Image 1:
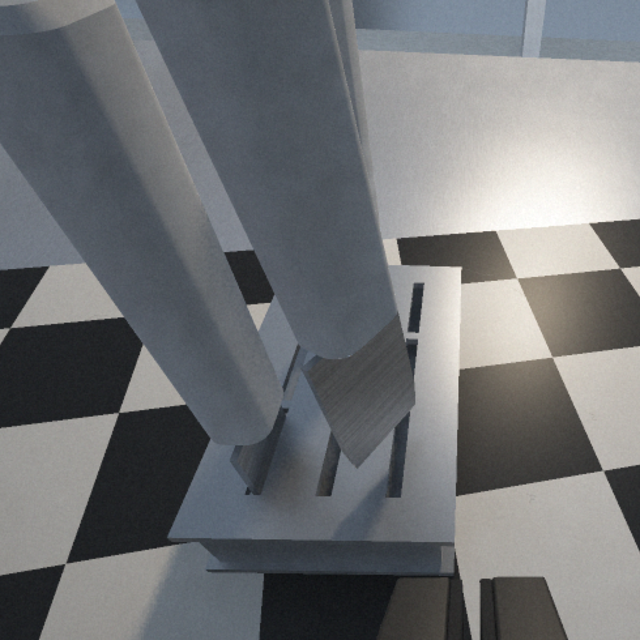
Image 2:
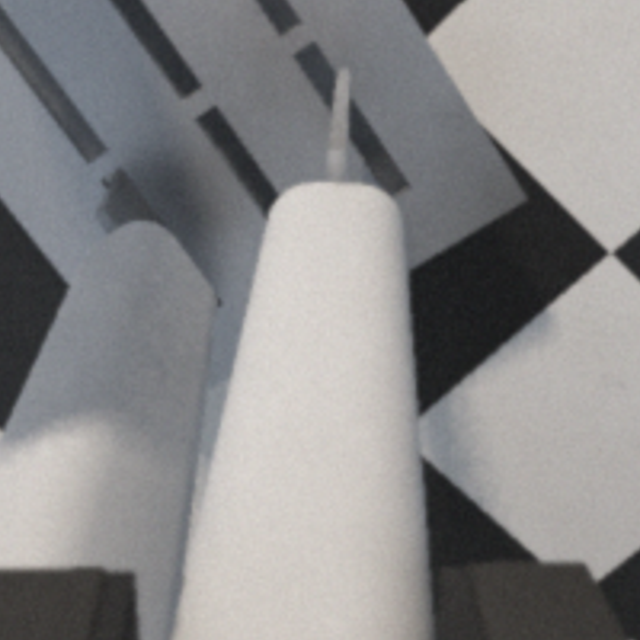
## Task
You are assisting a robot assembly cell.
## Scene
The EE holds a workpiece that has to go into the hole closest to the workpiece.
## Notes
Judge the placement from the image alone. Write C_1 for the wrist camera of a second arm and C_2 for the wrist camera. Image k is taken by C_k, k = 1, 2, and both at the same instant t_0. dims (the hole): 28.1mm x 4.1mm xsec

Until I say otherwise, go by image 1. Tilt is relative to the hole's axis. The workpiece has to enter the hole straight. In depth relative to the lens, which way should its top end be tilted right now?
Toward the lens
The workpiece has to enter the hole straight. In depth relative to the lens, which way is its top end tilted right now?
Away from the lens
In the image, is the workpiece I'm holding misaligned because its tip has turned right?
Yes
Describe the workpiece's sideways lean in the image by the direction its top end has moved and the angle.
Left, 5°
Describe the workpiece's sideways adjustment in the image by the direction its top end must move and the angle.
Right, 5°
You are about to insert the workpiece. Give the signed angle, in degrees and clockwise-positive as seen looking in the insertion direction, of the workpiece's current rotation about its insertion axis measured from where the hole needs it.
+33°
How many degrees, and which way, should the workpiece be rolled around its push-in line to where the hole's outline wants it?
33° counterclockwise.
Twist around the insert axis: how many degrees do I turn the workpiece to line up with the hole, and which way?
33°, counterclockwise
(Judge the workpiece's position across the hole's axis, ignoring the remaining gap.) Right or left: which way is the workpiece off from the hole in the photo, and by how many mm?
Left, 2.4 mm
